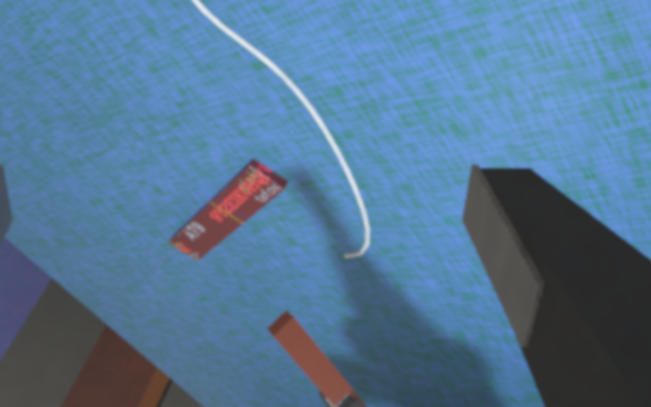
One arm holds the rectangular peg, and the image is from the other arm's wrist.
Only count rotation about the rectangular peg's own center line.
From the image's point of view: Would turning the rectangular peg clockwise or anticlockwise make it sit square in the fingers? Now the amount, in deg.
4° anticlockwise

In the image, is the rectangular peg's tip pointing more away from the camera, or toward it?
Toward

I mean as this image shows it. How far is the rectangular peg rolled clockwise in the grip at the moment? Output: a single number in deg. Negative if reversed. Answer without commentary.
4

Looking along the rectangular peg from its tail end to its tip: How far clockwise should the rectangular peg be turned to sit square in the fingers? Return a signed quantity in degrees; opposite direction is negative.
4
